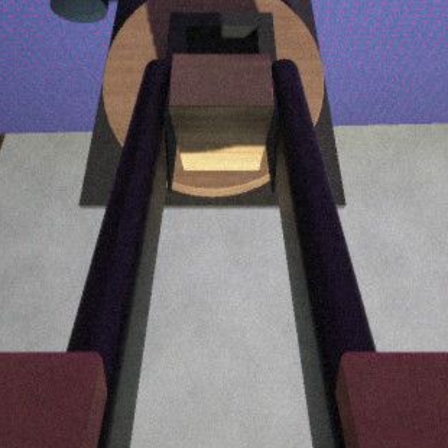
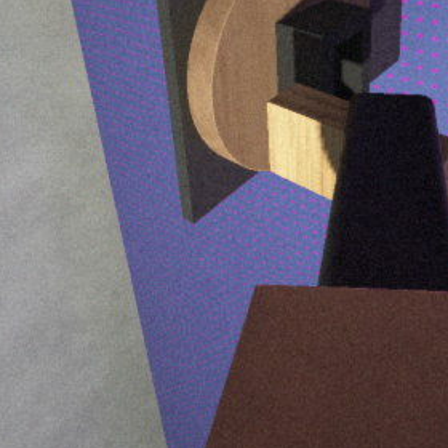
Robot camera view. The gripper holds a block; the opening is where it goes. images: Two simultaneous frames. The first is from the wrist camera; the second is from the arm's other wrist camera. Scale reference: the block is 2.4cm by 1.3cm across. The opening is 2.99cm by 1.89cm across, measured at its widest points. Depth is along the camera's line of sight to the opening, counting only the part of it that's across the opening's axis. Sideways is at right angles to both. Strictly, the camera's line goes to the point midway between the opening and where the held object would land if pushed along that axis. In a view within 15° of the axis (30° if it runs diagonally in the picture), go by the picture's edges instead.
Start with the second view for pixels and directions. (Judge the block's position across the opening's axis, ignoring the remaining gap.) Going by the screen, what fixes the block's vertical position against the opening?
Bring it higher
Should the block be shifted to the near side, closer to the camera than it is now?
No
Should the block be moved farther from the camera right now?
Yes
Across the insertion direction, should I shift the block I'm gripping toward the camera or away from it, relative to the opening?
I should shift it away from the camera.
